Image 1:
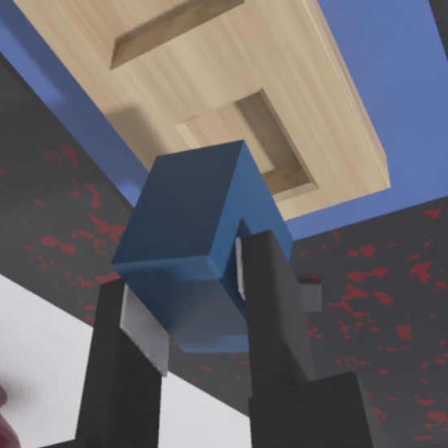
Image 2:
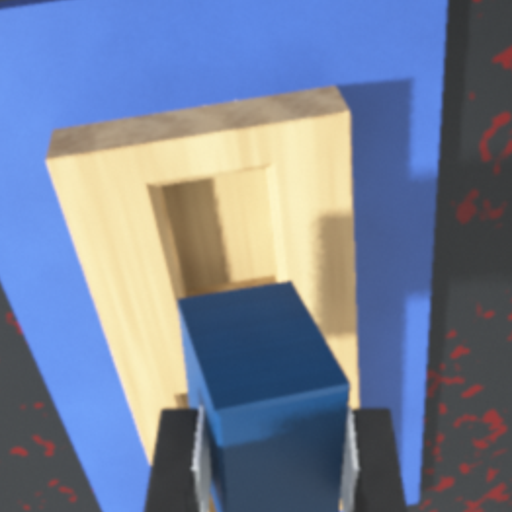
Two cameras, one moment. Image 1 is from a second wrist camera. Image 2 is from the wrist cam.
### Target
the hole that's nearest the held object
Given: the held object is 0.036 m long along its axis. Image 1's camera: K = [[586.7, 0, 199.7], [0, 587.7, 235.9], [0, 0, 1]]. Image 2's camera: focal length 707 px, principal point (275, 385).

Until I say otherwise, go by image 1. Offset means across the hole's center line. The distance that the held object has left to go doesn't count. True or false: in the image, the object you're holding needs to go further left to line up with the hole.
False
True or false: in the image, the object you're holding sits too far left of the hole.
True
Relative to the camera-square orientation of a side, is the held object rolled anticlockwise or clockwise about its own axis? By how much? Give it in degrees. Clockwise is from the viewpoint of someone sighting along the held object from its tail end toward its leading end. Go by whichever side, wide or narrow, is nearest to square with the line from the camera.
anticlockwise, 34.6 degrees
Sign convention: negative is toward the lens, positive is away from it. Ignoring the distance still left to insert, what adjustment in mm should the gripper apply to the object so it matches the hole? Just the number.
8.7
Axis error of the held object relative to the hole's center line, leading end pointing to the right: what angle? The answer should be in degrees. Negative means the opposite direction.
7.1
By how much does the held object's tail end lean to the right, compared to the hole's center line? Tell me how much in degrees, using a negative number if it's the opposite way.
-7.1
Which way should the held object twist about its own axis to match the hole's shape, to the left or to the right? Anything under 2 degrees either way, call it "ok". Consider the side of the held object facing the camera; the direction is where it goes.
left
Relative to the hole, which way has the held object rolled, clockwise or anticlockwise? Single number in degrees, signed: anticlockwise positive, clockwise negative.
-5.9
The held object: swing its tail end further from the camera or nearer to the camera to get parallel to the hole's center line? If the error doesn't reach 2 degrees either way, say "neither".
nearer
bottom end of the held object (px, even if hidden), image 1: (228, 196)
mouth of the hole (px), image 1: (249, 157)
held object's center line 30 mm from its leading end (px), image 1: (200, 290)
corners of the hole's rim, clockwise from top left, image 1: (183, 127), (258, 95), (311, 186), (240, 209)
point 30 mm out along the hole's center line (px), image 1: (242, 228)
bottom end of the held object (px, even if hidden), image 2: (237, 355)
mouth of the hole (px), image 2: (224, 251)
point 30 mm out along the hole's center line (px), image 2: (236, 326)
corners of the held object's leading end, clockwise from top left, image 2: (180, 299), (286, 282), (285, 402), (194, 421)
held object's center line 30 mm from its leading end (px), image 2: (275, 449)
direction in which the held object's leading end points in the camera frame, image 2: [-0.28, -0.63, 0.73]
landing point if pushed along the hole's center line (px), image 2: (226, 285)
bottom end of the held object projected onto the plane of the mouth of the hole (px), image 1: (236, 132)
